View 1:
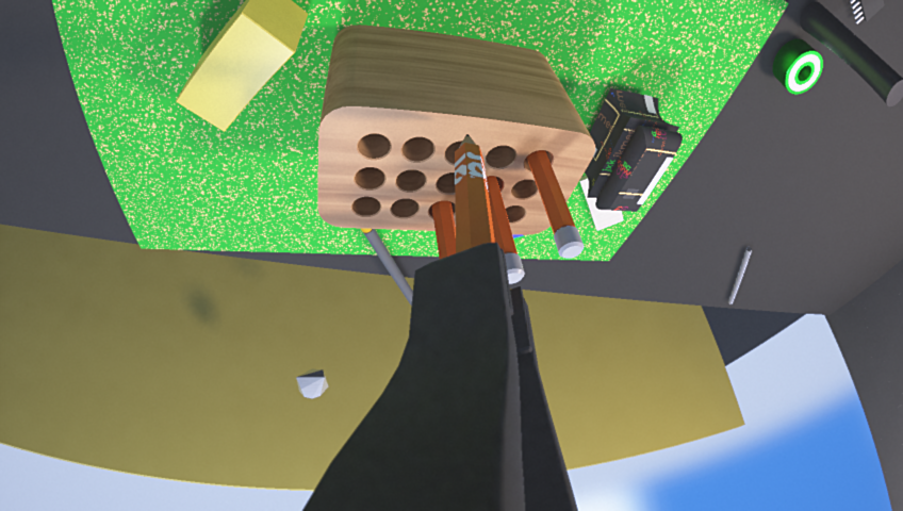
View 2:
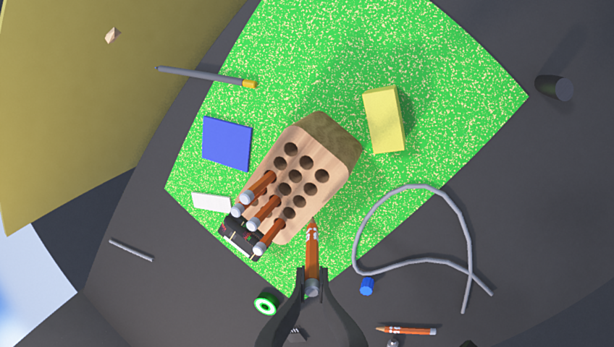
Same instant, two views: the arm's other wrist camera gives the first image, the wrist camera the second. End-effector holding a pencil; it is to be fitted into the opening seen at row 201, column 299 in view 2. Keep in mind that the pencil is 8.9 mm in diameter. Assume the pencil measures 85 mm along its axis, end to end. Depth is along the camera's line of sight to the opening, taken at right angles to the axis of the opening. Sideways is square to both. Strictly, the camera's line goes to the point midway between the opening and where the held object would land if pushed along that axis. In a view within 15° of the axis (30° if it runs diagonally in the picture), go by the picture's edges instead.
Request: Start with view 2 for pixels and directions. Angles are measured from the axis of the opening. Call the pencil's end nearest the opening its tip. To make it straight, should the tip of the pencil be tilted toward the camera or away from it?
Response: The tip should be tilted 9° toward the camera.
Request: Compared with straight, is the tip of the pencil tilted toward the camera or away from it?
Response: The tip is tilted 9° away from the camera.
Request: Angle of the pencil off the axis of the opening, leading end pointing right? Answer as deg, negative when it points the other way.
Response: -15
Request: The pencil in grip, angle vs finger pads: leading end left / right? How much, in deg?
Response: 0°
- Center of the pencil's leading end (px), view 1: (467, 135)
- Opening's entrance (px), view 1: (460, 153)
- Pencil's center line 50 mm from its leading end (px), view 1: (473, 218)
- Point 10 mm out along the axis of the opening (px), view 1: (464, 172)
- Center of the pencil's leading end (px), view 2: (312, 216)
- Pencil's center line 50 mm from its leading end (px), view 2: (312, 255)
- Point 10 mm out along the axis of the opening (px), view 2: (295, 207)
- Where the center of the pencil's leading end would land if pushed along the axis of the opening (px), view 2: (315, 211)
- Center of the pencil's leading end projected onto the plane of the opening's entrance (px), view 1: (463, 119)
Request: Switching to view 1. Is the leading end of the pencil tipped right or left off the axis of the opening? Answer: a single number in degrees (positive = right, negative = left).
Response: +4
